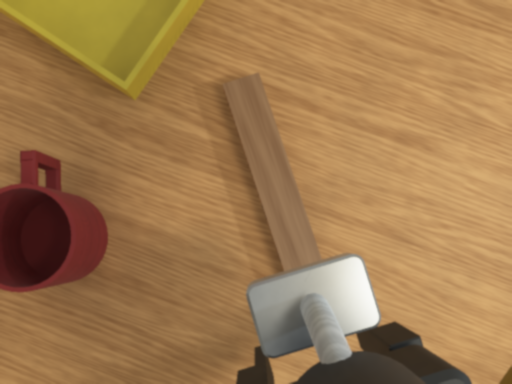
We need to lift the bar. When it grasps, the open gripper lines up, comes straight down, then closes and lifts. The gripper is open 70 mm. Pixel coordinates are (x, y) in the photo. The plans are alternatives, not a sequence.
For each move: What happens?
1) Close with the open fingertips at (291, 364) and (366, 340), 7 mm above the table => It's held firmly, and lifts cleanly.
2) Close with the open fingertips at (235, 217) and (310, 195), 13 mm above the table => It's held firmly, and lifts cleanly.
